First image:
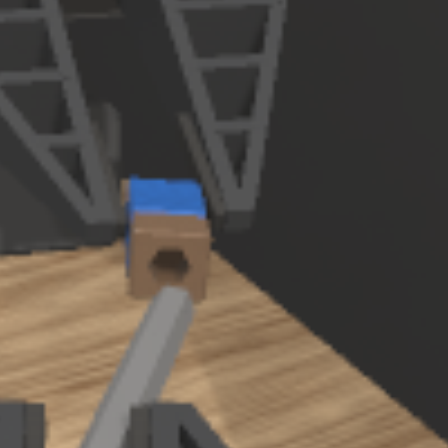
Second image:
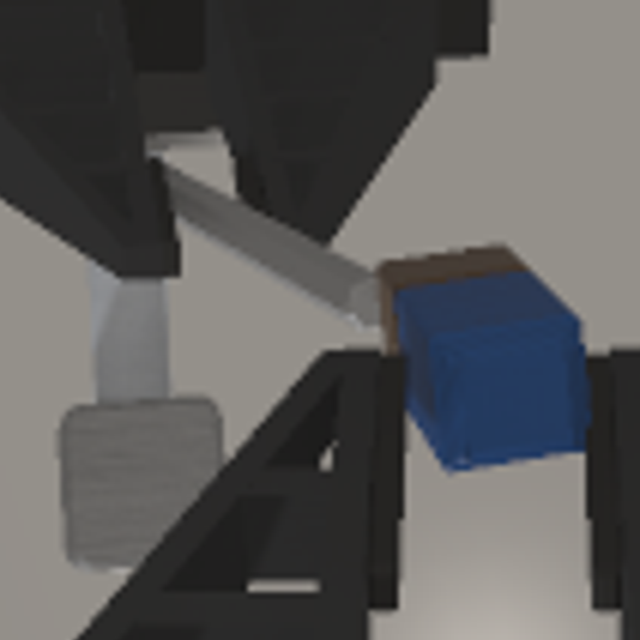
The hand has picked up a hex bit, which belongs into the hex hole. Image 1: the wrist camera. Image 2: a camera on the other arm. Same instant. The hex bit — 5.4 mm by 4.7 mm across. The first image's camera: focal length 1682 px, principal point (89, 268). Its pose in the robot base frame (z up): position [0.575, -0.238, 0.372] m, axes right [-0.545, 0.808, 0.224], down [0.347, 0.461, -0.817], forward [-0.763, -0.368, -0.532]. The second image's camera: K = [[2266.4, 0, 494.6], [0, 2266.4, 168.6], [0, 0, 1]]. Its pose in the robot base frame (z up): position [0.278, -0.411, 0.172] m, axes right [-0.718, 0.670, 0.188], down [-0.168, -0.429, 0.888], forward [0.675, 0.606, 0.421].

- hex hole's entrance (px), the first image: (169, 266)
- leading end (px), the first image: (173, 305)
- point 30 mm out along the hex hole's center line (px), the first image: (182, 359)
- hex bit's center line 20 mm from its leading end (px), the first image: (142, 374)
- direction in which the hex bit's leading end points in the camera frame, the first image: [0.21, -0.35, 0.91]
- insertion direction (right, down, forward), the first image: [-0.01, -0.36, 0.93]
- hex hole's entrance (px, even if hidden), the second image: (447, 312)
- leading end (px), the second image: (373, 305)
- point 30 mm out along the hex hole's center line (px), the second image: (382, 230)
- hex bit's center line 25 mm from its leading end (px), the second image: (278, 252)
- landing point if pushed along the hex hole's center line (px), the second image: (434, 396)
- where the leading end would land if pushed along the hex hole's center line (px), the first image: (161, 220)
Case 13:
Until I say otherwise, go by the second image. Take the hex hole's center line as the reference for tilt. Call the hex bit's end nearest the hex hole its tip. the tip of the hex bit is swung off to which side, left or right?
right
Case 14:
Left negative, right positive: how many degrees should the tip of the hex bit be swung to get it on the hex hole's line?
-13°
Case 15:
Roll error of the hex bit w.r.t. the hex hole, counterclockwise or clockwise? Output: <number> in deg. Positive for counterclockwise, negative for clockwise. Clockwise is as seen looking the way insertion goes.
-5
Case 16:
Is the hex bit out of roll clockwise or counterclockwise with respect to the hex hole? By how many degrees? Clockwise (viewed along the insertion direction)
5° clockwise
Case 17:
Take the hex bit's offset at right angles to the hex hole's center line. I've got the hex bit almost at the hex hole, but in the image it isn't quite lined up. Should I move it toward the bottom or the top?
top
